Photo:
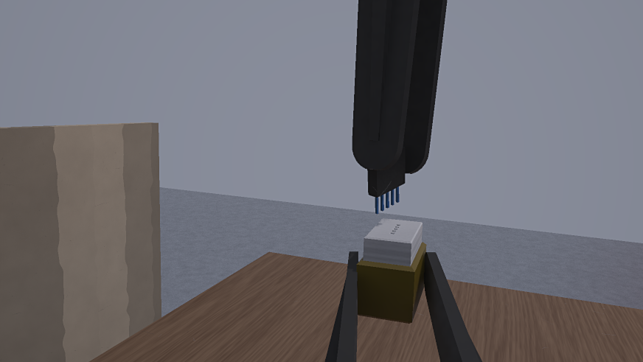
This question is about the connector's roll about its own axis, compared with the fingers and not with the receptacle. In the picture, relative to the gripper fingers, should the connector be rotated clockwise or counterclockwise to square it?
It should be rotated counterclockwise.
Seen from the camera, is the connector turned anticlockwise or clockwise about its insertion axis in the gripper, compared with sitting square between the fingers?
Clockwise
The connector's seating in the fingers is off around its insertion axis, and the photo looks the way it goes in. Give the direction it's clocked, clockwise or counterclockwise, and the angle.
clockwise, 8°
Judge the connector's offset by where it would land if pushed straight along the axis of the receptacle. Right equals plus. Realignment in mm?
2.7 mm
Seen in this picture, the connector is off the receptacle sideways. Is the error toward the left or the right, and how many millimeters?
Toward the left, 2.7 mm
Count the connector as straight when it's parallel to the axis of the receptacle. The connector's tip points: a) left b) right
b
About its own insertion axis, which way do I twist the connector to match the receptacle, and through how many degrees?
Counterclockwise, through 27 degrees.
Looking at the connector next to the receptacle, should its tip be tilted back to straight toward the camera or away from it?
Its tip should be tilted back toward the camera.
